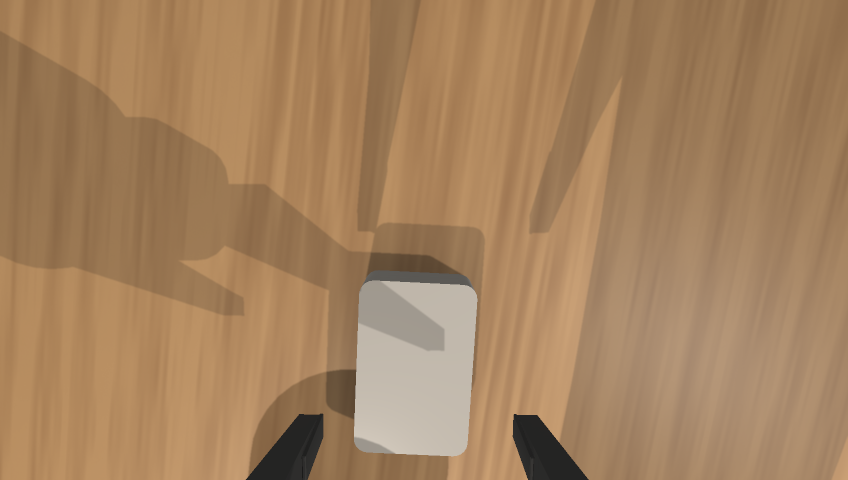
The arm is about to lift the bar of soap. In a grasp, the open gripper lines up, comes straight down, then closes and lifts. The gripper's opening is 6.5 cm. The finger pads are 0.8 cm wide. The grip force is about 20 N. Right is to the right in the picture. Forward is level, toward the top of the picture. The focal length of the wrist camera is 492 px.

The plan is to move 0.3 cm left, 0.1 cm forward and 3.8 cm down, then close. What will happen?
The fingers miss it, and close on air.

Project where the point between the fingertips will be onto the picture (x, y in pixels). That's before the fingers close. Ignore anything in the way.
[411, 378]

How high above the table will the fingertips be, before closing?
2.7 cm
